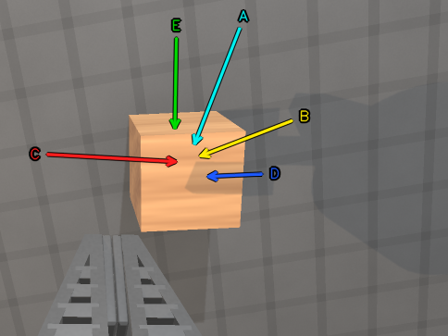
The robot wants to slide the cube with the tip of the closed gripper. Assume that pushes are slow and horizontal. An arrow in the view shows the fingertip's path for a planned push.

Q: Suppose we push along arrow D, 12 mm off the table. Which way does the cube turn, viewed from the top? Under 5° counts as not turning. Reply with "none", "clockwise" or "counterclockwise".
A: clockwise
